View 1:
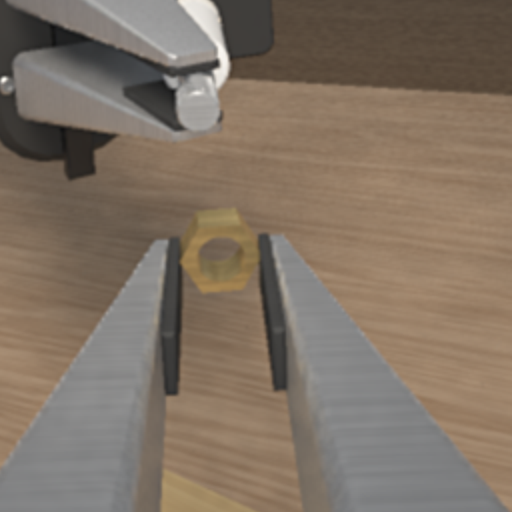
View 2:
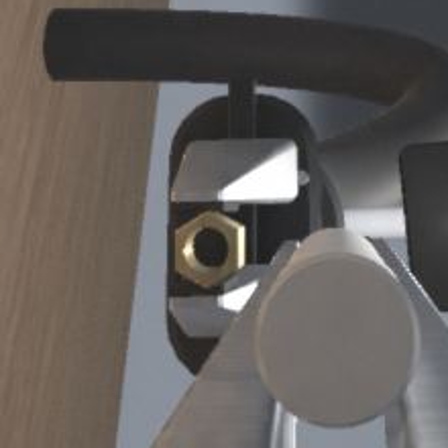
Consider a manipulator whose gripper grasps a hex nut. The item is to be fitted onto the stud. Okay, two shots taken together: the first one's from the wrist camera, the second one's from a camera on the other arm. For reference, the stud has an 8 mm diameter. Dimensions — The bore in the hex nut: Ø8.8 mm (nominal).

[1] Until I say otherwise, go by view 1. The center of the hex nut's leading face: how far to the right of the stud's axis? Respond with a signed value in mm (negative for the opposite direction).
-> 1.7
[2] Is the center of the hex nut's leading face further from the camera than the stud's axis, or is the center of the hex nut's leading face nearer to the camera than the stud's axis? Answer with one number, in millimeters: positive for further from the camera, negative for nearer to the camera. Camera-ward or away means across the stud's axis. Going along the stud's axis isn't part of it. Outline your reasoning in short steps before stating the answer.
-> Leading end at [217, 240], stud at [198, 112]
Gap along the axis ≈ 0.7 mm
Pushed straight on, it lands at [217, 238]
Its miss has a component of 126.8 px further from the camera
Scale that way ≈ 4.98 px/mm
Offset = 126.8 / 4.98 = 25.5 mm
Answer: 25.5
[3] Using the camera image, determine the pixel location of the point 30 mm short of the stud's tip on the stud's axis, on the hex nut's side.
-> [202, 186]
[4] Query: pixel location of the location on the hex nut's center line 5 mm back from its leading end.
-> [220, 253]
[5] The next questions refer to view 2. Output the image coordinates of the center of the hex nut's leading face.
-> [206, 249]
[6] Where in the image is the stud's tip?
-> [334, 258]
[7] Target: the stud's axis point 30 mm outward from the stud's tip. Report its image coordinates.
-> [334, 246]
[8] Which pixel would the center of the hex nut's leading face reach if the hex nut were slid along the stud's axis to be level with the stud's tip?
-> [206, 250]
